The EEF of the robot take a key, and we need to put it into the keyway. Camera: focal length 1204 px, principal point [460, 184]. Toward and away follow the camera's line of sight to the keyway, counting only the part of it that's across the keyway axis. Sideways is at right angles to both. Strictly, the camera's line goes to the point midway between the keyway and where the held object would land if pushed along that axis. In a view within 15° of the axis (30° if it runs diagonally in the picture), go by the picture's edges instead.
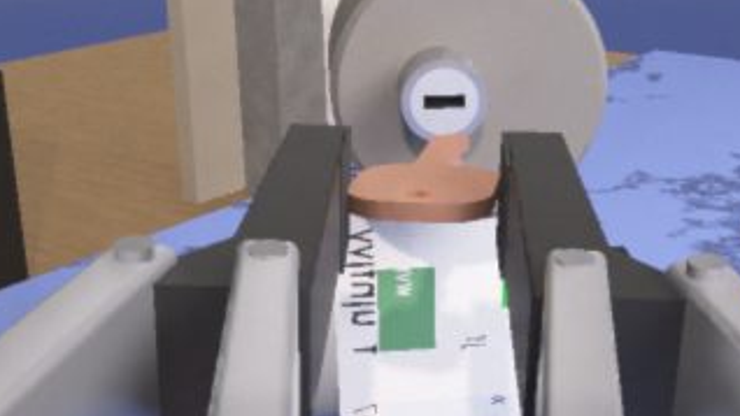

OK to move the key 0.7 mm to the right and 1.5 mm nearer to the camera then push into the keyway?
No. Tilt the key's tail end 12° to the right and 8° further from the camera, pivoting on its leading end. Then make that move, and guide it straight in.
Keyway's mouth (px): [444, 101]
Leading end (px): [456, 138]
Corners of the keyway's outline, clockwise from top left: [422, 95], [465, 94], [465, 107], [423, 109]
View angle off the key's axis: 15°
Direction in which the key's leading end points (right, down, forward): [0.13, -0.26, 0.96]
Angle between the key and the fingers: 10°
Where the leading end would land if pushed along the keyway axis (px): [444, 109]
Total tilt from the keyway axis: 14°
